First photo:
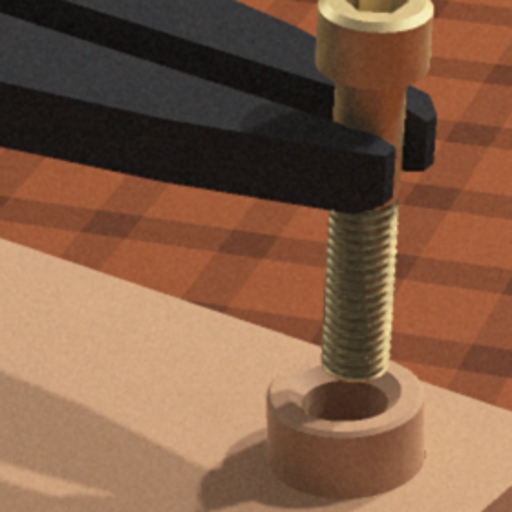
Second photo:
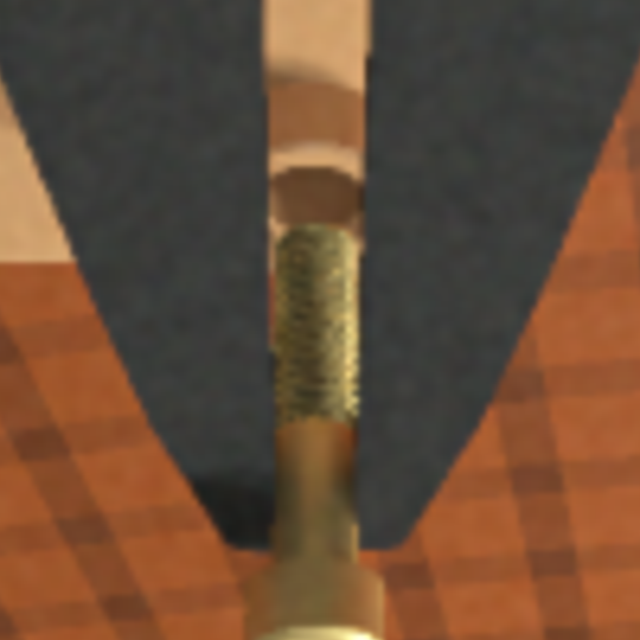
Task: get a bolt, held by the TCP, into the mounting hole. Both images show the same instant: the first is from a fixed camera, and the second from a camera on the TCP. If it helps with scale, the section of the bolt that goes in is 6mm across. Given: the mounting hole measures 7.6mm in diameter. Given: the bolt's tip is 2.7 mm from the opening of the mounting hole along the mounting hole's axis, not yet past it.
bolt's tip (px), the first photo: (354, 365)
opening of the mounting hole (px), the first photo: (344, 391)
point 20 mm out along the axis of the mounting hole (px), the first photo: (340, 187)
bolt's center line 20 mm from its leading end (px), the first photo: (366, 163)
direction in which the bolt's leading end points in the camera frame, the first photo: [-0.03, 0.84, 0.54]
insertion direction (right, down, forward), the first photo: [0.03, 0.86, 0.51]
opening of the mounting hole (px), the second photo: (311, 210)
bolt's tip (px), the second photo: (315, 244)
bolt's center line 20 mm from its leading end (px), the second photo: (315, 473)
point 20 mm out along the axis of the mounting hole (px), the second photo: (308, 423)
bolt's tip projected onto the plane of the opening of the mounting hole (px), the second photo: (315, 217)
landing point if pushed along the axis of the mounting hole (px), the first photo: (355, 392)
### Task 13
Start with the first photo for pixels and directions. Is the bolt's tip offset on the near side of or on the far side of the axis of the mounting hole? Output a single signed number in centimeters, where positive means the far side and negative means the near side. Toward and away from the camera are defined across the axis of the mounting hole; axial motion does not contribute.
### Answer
-0.02
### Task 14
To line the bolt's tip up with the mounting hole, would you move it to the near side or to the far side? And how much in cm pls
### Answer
0.02 cm to the far side
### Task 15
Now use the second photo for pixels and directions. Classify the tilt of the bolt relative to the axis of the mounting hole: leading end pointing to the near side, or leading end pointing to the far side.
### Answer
near side
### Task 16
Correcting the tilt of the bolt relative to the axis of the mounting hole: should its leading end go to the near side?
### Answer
no
